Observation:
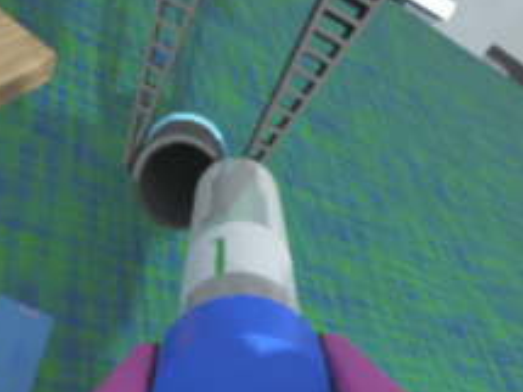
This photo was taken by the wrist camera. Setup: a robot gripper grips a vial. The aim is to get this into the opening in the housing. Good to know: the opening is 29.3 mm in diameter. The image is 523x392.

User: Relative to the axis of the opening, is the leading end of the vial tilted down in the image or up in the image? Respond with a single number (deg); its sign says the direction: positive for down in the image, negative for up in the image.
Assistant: -6.9
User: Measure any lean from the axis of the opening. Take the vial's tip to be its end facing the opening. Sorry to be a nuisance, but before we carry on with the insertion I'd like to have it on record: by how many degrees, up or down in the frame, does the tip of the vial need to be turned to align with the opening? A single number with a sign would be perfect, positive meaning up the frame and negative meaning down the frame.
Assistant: -6.9°
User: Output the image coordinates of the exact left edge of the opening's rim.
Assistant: (138, 184)
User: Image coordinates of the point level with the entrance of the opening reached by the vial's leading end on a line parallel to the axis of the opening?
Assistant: (236, 192)
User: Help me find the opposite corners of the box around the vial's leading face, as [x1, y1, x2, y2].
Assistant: [200, 161, 273, 232]
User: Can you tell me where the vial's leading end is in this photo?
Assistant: (236, 197)
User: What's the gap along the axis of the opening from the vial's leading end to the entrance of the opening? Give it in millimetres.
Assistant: Can't tell exactly from nearly end-on: probably 2 to 25 mm. A side view would settle it.
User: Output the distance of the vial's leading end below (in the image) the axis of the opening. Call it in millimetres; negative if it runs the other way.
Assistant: 3.2
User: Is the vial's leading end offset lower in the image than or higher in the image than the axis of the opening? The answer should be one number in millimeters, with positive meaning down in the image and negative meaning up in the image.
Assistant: 3.2
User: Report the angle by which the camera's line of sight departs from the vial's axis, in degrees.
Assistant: 19.2°
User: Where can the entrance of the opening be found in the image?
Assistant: (179, 184)
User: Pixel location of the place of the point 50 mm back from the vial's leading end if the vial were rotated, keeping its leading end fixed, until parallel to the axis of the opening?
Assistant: (244, 237)
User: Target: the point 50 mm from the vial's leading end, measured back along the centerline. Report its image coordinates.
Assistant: (238, 258)
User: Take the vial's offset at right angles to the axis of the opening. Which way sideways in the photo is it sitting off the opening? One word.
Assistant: right
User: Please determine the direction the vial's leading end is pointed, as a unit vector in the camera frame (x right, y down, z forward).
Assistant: [0.00, -0.53, 0.85]
